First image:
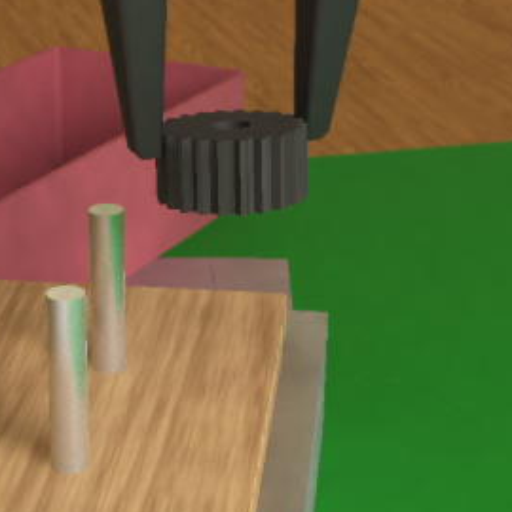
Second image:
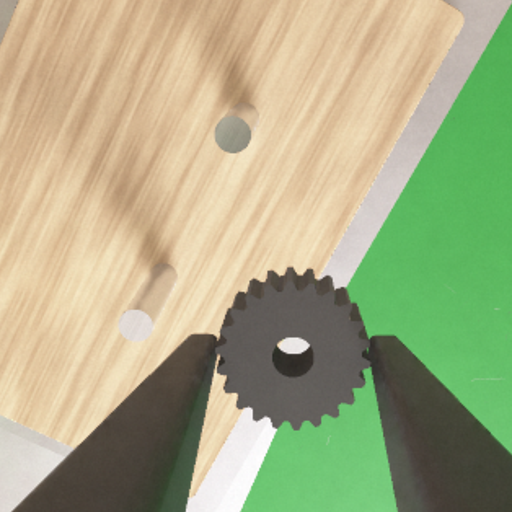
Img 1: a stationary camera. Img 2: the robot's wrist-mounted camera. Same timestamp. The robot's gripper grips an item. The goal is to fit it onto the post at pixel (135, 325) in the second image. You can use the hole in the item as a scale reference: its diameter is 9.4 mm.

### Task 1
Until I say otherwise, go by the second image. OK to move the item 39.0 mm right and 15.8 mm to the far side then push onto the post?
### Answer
Not yet. That move goes the wrong way. Tilt the item's tail end 5 deg to the far side, pivoting on its leading end. Shift the item 39.0 mm left and 15.8 mm to the far side. Then slide it straight on.
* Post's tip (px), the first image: (65, 293)
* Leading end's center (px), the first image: (231, 196)
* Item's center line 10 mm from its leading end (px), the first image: (231, 154)
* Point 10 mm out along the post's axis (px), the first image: (64, 251)
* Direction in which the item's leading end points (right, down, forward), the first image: [0.04, 0.93, 0.36]
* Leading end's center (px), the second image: (293, 335)
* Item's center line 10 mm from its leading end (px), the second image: (293, 348)
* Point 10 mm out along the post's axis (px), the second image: (127, 339)
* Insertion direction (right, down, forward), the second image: [-0.01, -0.28, 0.96]
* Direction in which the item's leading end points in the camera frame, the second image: [-0.01, -0.20, 0.98]
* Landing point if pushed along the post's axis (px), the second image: (293, 312)
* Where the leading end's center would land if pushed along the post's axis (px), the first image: (230, 263)
